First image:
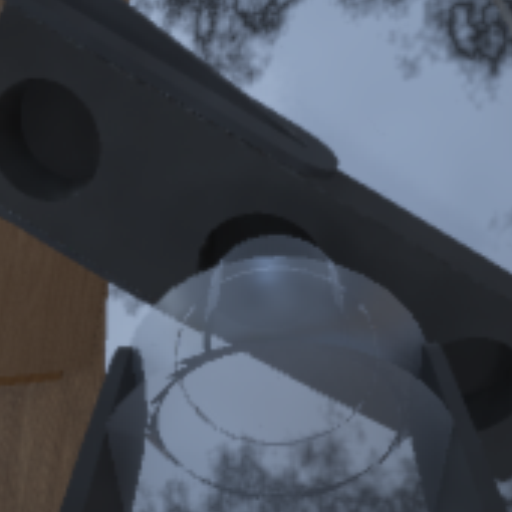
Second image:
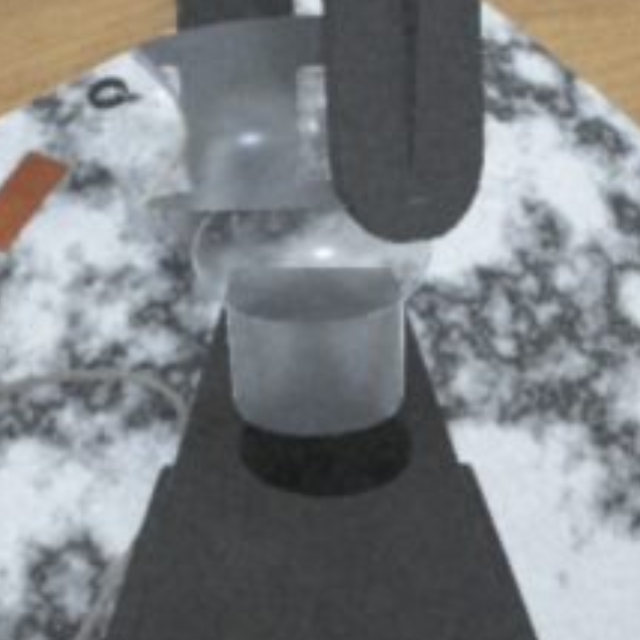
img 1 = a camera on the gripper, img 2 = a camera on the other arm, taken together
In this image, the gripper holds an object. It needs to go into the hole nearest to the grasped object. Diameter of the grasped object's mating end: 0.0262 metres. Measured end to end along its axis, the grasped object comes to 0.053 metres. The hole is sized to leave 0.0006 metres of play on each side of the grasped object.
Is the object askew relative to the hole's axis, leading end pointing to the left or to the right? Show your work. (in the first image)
Leading end at [275, 290]
50 mm back along its center line: [280, 470]
If it were straight, that would be at [226, 459]
The difference has a component of 55.0 px to the right
At about 7.22 px/mm, that's 55.0 / 7.22 = 7.6 mm
Its back end leans asin(7.6 / 50) = 9° that way, so its leading end points to the left
Answer: left
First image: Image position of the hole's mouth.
[260, 273]
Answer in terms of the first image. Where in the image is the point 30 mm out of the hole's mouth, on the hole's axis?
[233, 353]
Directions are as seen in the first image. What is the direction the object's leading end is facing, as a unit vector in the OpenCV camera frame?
[-0.01, -0.32, 0.95]
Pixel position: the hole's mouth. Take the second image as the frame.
[326, 442]
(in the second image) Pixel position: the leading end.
[319, 401]
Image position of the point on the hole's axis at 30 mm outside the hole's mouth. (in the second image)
[328, 256]
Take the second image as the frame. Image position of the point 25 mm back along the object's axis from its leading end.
[312, 241]
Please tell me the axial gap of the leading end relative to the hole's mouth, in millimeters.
5.2
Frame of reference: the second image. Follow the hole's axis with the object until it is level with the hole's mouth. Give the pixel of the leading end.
[319, 429]
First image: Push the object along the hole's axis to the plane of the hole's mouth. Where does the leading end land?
[278, 278]
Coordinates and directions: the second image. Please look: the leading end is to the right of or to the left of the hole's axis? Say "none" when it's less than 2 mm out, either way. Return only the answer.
none
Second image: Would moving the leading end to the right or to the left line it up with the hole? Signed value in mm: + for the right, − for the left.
1.1
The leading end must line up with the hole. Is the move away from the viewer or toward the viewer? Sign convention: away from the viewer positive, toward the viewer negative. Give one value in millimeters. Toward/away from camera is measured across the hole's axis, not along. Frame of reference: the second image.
-3.7
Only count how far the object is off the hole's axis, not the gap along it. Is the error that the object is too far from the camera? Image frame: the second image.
Yes
